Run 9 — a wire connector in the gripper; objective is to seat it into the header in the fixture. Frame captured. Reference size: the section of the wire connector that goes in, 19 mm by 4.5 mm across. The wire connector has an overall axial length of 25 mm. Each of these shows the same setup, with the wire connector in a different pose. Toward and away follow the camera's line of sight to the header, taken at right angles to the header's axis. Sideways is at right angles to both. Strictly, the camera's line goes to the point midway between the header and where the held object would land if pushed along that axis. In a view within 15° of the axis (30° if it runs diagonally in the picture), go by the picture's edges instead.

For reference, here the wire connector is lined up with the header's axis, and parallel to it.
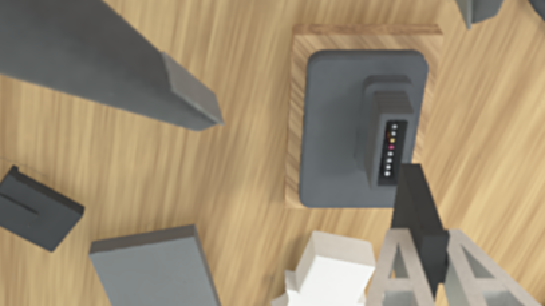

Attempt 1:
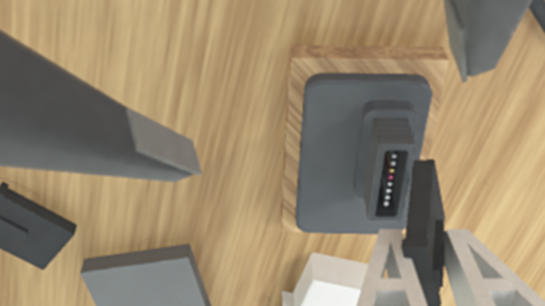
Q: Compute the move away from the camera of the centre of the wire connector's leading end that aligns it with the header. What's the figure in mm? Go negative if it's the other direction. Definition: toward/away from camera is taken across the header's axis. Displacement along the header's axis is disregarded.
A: +1.2
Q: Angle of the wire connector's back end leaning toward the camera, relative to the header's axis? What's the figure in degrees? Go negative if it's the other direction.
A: -5
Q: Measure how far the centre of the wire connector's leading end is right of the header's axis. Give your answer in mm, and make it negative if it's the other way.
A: +8.0
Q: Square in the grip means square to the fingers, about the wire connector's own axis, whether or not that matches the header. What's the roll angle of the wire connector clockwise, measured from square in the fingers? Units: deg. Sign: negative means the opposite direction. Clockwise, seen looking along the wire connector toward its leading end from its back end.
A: -18
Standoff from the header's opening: 5.9 mm

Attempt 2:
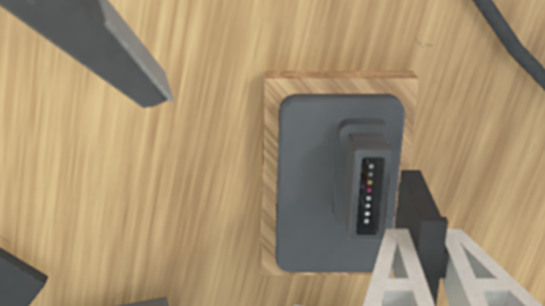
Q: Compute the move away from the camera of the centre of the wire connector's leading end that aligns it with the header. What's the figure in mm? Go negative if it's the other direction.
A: -4.9
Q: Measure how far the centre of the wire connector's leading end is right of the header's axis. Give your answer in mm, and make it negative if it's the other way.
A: +6.5
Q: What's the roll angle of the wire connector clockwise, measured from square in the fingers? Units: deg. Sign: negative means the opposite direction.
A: 0
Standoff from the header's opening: 1.6 mm

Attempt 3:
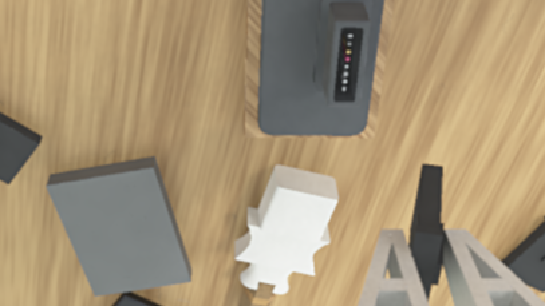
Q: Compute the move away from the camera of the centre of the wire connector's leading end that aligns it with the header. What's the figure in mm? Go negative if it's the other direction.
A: -23.9
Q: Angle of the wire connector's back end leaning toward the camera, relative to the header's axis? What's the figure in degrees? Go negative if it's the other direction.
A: +5
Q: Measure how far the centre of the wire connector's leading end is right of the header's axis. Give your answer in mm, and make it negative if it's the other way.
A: +7.8
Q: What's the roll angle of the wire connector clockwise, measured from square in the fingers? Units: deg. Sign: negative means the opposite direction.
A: 0
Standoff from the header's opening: 25.6 mm

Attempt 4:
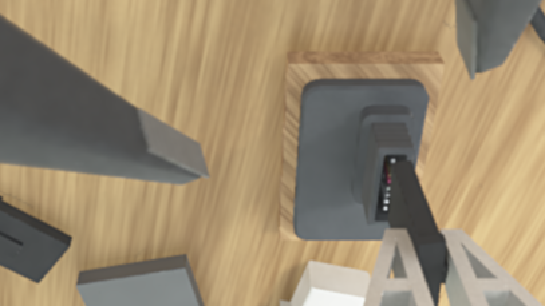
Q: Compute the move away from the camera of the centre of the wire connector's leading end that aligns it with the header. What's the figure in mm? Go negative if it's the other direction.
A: +2.7
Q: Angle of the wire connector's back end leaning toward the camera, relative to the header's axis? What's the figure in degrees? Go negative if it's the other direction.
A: -6
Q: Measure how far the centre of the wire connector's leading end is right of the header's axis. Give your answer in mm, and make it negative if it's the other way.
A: +1.7
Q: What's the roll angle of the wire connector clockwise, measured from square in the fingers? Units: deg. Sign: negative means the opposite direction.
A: -6
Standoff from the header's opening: 5.0 mm
